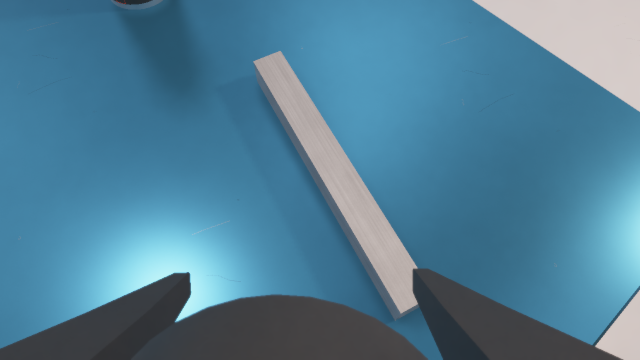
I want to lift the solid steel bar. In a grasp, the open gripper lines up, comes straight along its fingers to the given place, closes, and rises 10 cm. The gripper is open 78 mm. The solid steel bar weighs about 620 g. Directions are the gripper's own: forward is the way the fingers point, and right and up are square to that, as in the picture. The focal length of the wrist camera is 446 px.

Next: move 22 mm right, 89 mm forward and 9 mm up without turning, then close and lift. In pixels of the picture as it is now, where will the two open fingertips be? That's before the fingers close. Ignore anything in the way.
[276, 206] and [418, 204]

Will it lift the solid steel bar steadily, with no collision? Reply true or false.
false
